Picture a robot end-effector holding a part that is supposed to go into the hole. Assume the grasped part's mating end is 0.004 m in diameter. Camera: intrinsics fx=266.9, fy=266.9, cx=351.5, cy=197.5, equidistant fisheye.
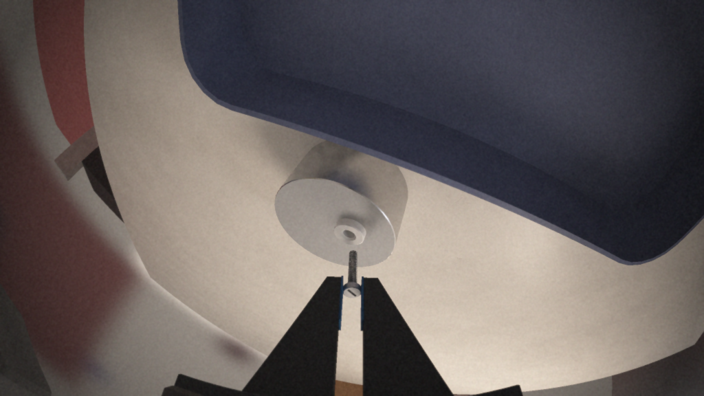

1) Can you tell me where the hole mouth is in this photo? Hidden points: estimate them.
(348, 235)
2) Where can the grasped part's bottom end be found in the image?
(353, 253)
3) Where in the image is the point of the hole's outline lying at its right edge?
(353, 237)
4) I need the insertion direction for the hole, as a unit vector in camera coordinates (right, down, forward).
[0.32, -0.67, 0.67]
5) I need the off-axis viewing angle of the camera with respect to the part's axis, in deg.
42.8
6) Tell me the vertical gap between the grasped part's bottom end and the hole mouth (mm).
2
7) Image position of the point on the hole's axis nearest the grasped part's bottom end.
(346, 239)
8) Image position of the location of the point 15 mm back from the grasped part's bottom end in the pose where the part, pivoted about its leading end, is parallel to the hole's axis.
(342, 279)
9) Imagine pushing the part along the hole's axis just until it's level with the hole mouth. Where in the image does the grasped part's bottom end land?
(354, 249)
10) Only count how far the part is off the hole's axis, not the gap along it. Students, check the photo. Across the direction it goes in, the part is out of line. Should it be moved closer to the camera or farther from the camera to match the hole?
Closer
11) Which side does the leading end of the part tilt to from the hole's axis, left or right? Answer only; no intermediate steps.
left
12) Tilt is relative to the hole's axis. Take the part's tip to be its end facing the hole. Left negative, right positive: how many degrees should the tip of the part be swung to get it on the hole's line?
13.1°
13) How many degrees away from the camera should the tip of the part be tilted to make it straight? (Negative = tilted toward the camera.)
-17.7°
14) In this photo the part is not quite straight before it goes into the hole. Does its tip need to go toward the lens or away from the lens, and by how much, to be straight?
Toward the lens, 17.7°
